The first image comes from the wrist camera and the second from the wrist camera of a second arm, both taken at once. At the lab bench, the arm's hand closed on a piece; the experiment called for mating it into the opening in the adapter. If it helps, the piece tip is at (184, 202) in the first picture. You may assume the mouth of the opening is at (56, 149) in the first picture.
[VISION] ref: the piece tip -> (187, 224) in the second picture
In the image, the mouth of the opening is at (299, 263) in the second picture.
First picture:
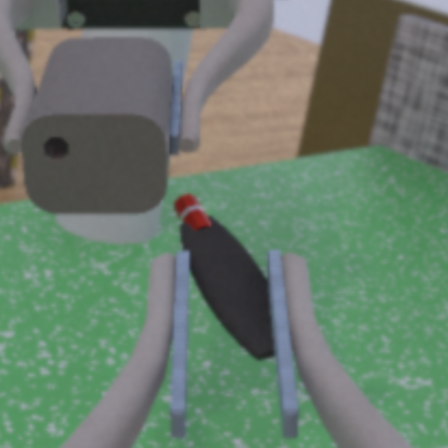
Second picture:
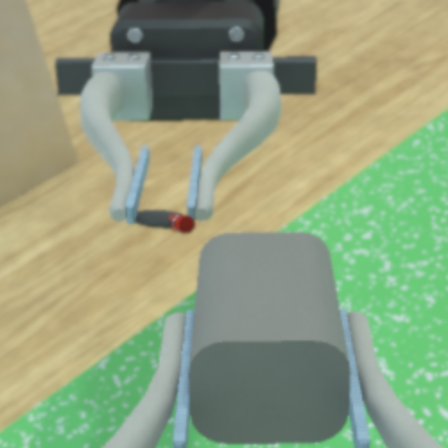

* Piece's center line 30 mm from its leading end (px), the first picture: (263, 335)
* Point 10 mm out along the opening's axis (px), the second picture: (296, 241)
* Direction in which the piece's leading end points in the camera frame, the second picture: [0.41, 0.12, -0.91]
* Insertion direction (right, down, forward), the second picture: [0.01, 0.46, -0.89]
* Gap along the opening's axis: 20.0 mm
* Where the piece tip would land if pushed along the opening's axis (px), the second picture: (181, 266)
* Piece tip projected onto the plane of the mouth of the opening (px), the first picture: (186, 151)

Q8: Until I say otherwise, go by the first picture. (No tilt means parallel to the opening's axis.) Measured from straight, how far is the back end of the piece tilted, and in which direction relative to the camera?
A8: 15°, away from the camera

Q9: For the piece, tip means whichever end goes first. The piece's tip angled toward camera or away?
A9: toward

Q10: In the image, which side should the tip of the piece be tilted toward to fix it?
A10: Right

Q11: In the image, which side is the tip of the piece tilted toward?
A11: Left

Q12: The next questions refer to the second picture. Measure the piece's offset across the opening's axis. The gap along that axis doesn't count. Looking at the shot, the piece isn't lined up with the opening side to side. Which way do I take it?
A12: Right

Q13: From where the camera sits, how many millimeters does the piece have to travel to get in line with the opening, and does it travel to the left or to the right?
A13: 23.6 mm, to the right
